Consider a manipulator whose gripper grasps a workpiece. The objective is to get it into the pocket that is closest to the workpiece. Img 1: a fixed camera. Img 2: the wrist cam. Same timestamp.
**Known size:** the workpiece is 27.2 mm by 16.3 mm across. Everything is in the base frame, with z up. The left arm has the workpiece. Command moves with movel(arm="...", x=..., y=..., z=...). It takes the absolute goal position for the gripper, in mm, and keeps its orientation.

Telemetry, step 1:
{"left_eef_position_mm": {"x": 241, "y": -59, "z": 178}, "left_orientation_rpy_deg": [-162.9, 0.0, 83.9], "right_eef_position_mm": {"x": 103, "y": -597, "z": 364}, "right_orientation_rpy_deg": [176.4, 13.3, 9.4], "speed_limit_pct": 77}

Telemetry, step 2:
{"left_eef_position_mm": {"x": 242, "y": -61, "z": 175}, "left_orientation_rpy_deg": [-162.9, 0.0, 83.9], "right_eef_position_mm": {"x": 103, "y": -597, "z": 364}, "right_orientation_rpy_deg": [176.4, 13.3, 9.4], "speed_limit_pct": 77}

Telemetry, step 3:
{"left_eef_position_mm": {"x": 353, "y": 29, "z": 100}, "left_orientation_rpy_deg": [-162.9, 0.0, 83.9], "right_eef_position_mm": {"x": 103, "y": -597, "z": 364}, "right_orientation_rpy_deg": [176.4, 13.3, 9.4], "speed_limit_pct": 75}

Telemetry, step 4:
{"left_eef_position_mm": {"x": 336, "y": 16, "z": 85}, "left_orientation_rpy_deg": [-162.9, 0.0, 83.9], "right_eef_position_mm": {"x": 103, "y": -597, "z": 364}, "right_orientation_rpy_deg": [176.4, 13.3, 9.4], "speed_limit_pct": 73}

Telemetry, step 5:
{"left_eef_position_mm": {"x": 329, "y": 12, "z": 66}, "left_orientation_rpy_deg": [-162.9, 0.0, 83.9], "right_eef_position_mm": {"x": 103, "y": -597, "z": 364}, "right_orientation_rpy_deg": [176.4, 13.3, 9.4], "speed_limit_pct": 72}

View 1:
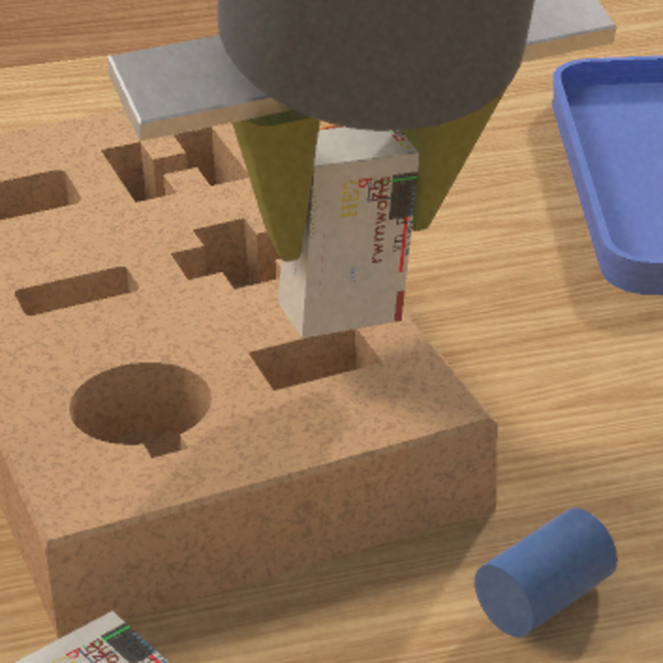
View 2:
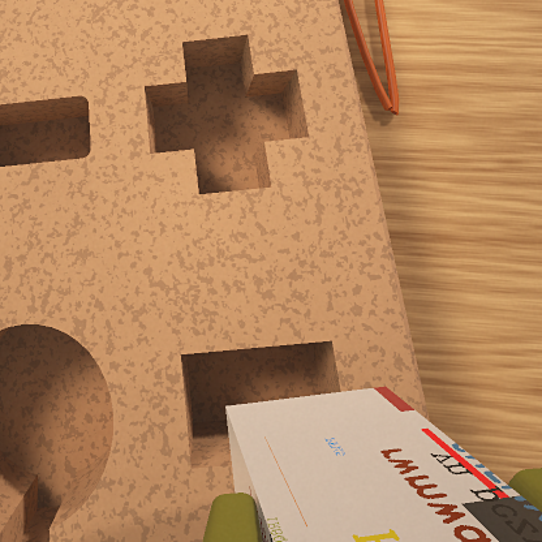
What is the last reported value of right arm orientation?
[176.4, 13.3, 9.4]
